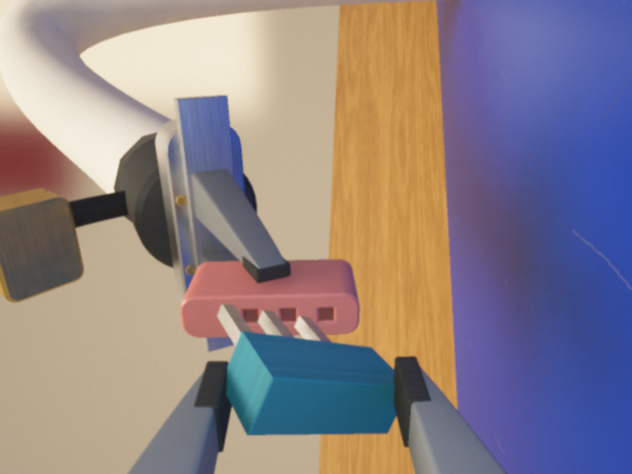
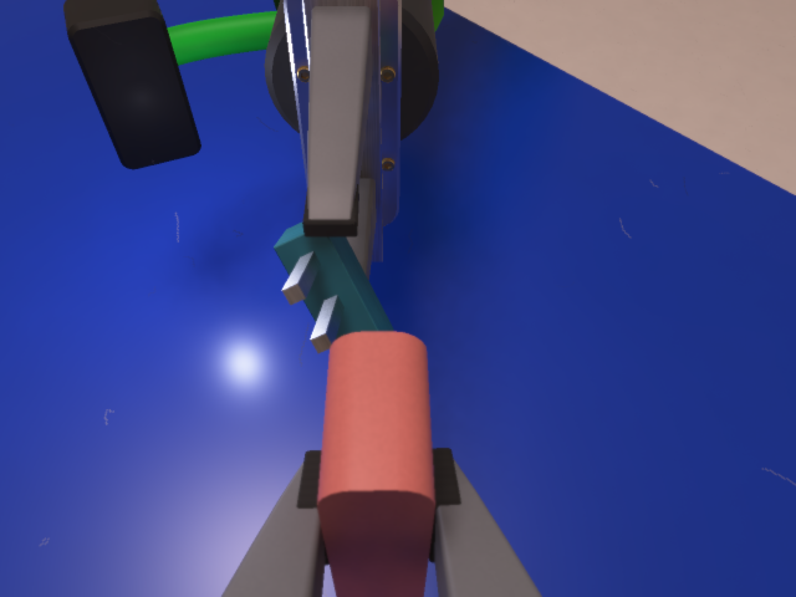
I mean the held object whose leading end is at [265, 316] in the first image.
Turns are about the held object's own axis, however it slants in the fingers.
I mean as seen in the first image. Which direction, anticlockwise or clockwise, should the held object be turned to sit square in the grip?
Anticlockwise
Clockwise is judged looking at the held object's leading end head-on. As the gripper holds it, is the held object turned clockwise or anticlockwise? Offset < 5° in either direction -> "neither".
Anticlockwise
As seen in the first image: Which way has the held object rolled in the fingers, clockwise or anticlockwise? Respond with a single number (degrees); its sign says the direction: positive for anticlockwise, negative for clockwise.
-26.5
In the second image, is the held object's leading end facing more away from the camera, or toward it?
Toward
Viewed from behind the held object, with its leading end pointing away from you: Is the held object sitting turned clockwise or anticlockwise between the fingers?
Clockwise
